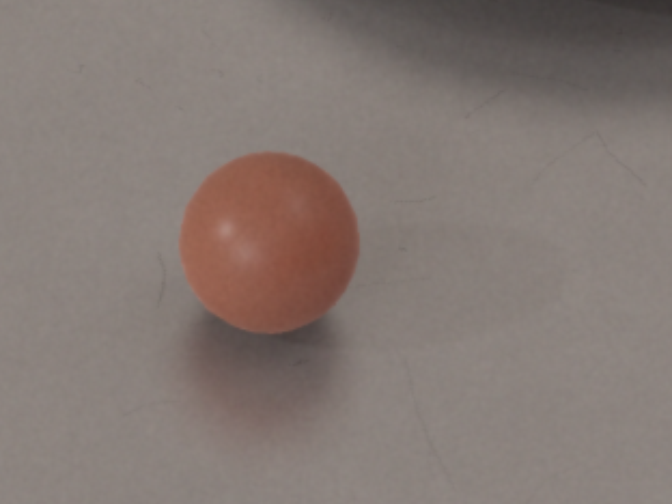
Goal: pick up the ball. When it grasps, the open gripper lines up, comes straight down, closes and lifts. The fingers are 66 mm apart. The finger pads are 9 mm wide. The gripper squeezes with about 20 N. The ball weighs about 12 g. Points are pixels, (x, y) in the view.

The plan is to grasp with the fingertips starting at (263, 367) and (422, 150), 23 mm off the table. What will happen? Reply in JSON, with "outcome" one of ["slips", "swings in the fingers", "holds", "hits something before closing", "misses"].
{"outcome": "slips"}
